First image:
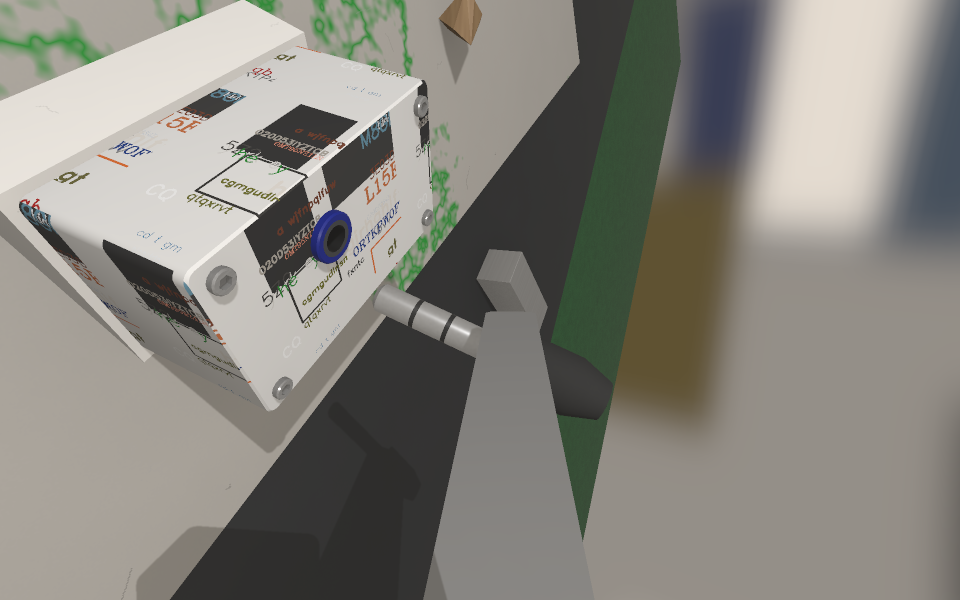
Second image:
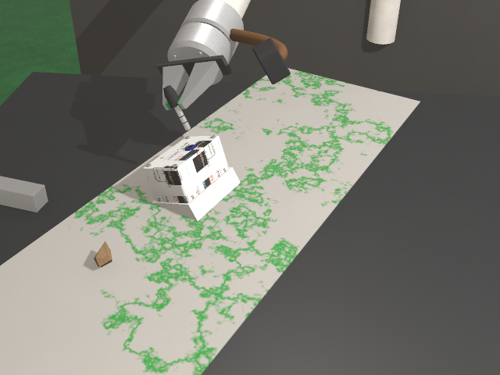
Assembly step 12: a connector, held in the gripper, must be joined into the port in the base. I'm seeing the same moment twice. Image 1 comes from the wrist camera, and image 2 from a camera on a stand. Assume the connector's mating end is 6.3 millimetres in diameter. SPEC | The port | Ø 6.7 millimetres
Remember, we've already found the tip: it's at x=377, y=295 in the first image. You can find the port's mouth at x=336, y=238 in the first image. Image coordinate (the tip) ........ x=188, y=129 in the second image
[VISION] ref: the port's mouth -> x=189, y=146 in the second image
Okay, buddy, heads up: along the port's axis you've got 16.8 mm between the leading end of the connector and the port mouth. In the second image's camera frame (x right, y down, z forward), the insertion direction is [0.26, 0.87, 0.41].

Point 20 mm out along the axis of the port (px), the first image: x=410, y=267
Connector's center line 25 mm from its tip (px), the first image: x=482, y=344
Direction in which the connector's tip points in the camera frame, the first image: [-0.91, -0.41, 0.09]
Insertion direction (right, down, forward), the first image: [-0.90, -0.35, 0.25]
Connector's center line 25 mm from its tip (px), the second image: x=178, y=109
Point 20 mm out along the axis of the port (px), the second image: x=184, y=130
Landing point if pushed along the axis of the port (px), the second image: x=193, y=143
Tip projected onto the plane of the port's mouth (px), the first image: x=314, y=269
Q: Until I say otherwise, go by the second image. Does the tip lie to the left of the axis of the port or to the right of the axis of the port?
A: Right
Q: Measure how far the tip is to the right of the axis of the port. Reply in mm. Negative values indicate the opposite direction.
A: 5
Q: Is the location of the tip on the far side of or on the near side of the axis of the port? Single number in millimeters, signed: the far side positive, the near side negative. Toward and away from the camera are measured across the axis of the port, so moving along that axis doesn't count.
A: 8
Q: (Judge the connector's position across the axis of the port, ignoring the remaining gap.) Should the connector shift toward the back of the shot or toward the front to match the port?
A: Toward the front
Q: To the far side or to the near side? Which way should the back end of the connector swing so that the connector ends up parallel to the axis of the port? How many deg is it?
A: 4 deg to the near side
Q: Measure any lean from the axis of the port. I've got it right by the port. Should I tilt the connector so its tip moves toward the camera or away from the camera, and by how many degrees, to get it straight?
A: Tip away from the camera, 4°
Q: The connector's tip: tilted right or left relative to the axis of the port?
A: Right
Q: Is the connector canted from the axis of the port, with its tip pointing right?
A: Yes
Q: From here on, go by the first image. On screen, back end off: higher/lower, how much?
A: Lower, 3°
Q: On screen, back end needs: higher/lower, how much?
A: Higher, 3°
